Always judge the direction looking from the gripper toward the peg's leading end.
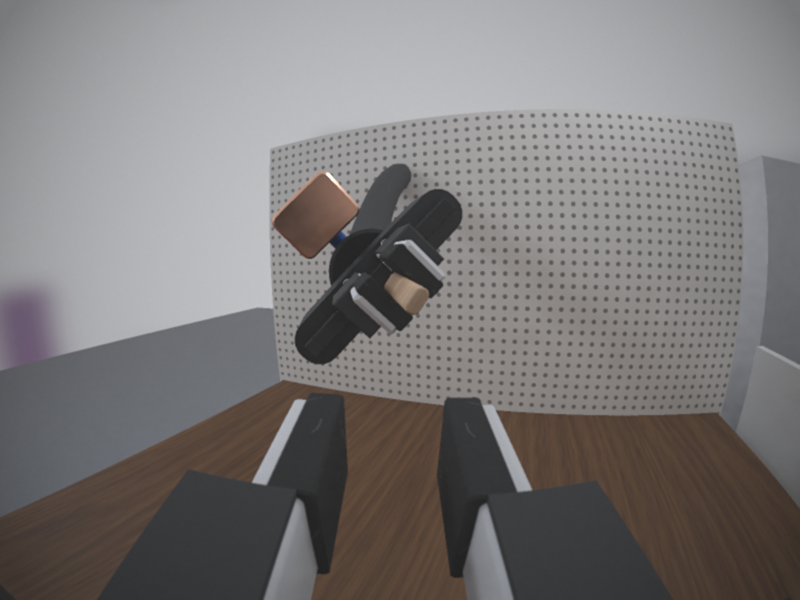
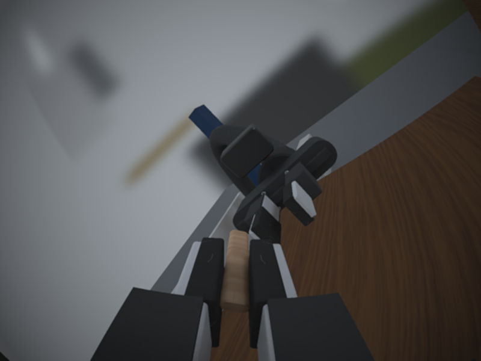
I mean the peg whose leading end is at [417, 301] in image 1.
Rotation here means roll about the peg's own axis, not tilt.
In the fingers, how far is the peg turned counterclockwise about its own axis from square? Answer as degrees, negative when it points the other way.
-11
